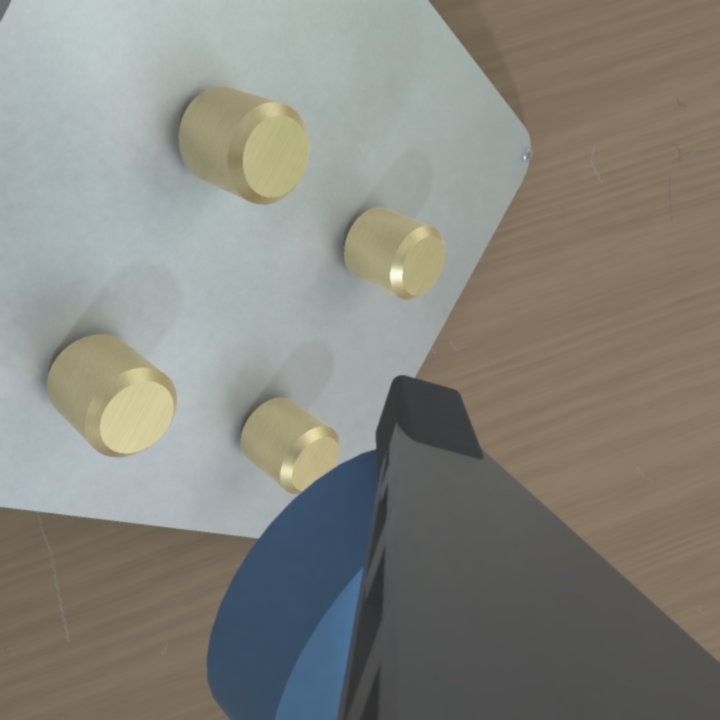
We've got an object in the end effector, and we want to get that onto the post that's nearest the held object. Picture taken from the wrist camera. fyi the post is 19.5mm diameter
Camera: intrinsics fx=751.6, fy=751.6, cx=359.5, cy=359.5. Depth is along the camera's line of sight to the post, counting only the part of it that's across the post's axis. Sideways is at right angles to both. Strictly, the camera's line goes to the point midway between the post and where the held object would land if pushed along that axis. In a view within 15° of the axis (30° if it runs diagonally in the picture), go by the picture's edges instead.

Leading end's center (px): x=340, y=584
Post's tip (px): x=138, y=417
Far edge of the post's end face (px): x=160, y=437
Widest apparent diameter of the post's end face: 82 px
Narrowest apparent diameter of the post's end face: 61 px

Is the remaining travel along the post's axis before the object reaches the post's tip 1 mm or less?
No
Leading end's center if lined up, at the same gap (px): x=332, y=593
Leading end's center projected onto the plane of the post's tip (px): x=145, y=411

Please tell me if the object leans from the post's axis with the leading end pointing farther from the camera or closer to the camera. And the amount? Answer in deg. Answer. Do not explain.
0.0°

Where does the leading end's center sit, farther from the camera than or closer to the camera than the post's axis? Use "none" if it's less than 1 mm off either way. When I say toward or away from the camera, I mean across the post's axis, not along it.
none
